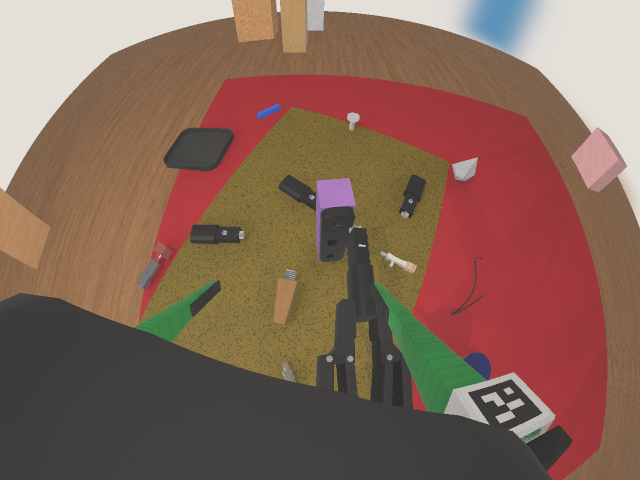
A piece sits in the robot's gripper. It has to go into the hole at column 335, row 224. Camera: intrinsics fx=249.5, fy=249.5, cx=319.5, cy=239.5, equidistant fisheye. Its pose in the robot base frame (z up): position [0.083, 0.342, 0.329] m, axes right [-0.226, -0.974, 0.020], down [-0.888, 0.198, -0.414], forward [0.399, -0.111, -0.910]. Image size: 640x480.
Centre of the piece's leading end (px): (355, 227)
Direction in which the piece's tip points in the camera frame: [-0.01, -0.87, 0.49]
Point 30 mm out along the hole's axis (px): (340, 254)
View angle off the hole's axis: 63 degrees
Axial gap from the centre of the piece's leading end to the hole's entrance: 7 mm
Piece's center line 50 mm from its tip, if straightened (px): (365, 279)
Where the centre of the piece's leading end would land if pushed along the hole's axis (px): (354, 221)
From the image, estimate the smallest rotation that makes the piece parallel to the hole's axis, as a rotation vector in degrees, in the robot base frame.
[-1, -5, 6]
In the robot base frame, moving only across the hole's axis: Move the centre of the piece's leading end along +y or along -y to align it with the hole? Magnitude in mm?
+y, 18 mm
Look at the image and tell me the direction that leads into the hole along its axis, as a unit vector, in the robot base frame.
[0.99, -0.11, 0.00]
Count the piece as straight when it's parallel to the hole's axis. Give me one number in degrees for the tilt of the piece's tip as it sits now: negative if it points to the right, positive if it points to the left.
-5°
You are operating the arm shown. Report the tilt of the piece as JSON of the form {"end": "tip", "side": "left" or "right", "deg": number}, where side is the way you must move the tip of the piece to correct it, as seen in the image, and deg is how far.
{"end": "tip", "side": "left", "deg": 5}
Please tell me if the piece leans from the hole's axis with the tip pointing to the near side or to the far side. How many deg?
Far side, 6 degrees
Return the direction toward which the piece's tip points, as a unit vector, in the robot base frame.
[0.97, -0.22, -0.08]
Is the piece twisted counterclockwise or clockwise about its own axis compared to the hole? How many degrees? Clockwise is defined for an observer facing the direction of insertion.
Can't tell exactly from this view: somewhere between 19 degrees clockwise and 17 degrees counterclockwise. I'd look again from closer, or from another side.
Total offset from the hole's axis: 18 mm
